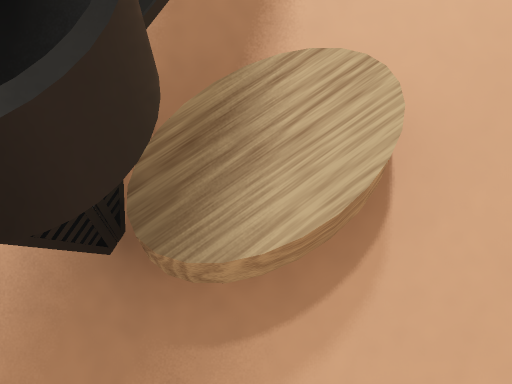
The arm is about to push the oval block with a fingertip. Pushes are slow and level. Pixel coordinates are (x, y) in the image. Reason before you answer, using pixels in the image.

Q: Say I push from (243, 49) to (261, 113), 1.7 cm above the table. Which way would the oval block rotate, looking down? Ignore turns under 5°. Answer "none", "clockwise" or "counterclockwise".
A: Center of mass: (271, 159)
Looking along the push, its line passes 0.1 cm left of the center of mass.
That leaves almost no lever to turn it.
Answer: none
